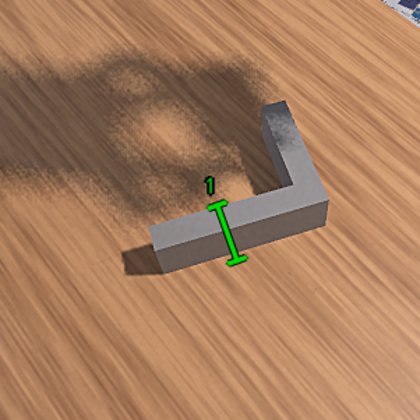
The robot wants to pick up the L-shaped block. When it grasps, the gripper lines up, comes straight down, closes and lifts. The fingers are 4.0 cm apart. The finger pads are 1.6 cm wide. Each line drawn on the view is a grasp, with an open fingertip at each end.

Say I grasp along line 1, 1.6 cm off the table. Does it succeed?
Yes
